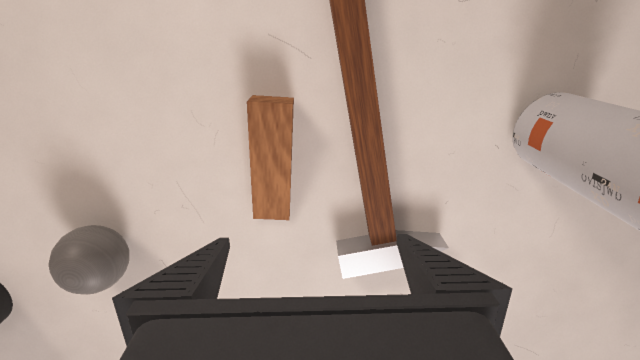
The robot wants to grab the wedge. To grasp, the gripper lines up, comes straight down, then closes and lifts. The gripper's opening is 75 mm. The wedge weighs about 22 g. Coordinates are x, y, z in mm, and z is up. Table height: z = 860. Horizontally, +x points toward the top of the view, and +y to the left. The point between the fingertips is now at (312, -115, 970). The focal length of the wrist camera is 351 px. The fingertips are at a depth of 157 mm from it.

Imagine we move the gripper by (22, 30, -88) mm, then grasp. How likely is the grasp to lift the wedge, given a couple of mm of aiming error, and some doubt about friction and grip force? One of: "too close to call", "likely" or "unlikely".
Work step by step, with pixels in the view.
Open fingertips: (207, 138) and (323, 136)
Their height above the table: 22 mm
Way in: clear.
Between the pads: nothing. They close 2 mm short of it.
Answer: unlikely
